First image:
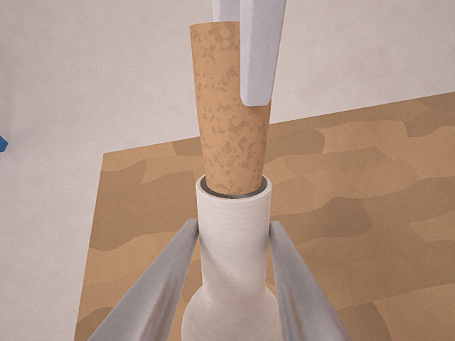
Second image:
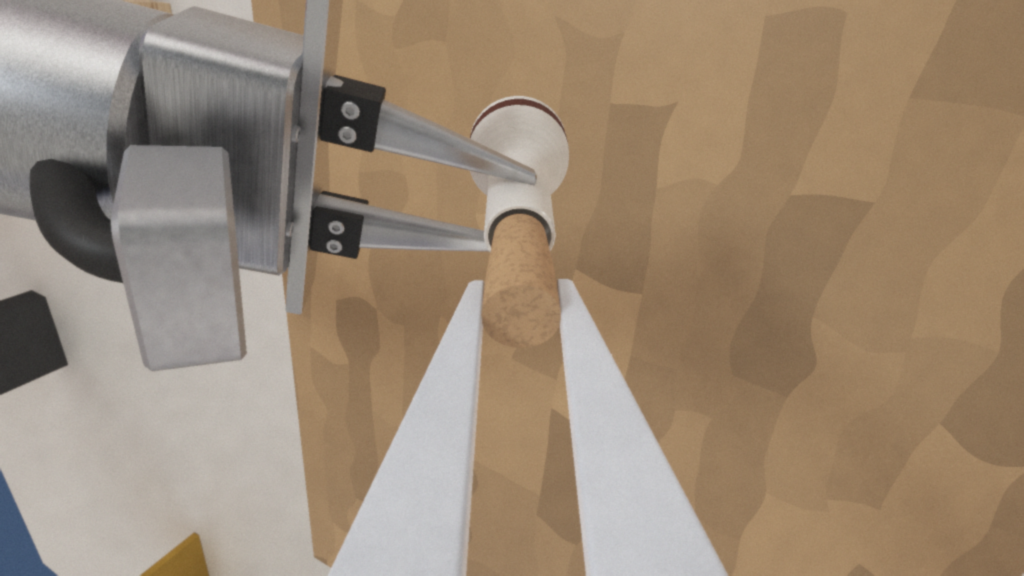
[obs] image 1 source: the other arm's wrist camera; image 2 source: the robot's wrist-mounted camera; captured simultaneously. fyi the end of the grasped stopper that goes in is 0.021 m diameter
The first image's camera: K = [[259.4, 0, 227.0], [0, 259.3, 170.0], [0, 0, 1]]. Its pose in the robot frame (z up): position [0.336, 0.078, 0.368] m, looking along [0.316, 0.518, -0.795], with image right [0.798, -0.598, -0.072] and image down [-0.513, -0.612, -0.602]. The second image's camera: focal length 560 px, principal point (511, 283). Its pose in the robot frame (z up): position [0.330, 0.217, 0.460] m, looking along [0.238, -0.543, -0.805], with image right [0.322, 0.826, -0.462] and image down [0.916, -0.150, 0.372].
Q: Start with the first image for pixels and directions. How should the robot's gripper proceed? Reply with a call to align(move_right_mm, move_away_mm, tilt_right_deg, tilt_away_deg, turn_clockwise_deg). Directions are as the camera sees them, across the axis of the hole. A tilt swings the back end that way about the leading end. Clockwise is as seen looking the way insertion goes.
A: align(0.0, 0.0, 0, 0, 0)
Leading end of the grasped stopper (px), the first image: (233, 181)
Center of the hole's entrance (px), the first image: (233, 181)
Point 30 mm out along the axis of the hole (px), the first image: (233, 84)
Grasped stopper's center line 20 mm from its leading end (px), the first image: (233, 120)
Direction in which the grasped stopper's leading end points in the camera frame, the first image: [0.01, 0.91, 0.41]
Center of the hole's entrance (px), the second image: (519, 236)
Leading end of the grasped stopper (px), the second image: (519, 237)
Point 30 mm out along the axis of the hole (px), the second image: (520, 288)
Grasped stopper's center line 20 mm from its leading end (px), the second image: (520, 269)
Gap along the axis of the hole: 0 mm
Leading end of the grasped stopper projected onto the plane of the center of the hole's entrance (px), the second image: (519, 236)
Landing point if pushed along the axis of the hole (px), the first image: (233, 181)
